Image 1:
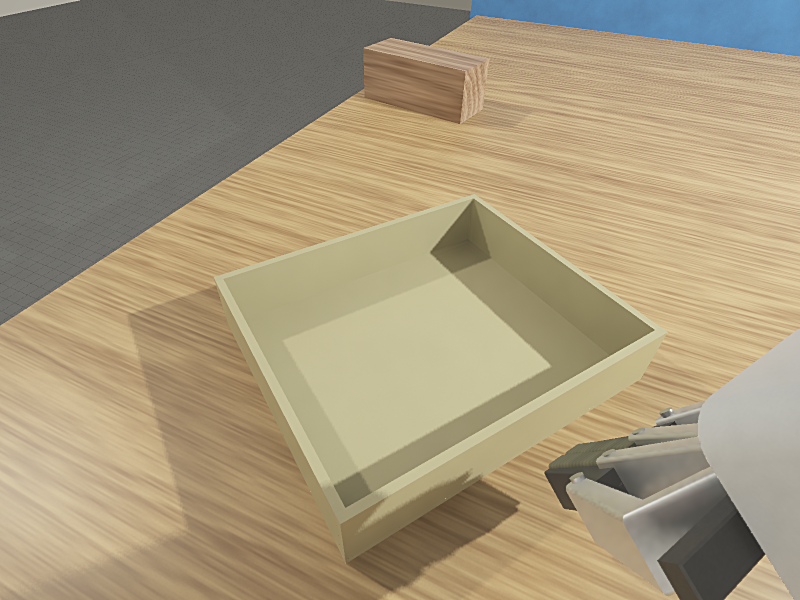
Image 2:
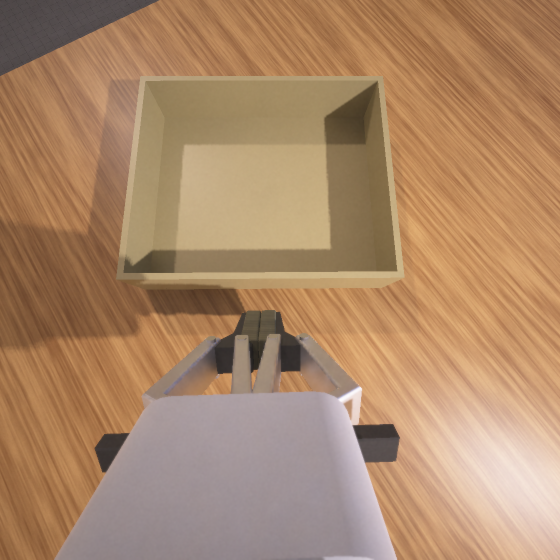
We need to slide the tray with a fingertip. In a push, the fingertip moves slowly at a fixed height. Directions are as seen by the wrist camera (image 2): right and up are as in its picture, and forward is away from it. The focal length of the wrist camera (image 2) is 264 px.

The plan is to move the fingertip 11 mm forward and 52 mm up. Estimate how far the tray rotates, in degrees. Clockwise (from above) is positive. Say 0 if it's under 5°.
0

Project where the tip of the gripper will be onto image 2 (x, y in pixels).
(262, 242)

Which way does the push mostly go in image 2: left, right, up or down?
up

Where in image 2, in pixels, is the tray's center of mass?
(263, 189)
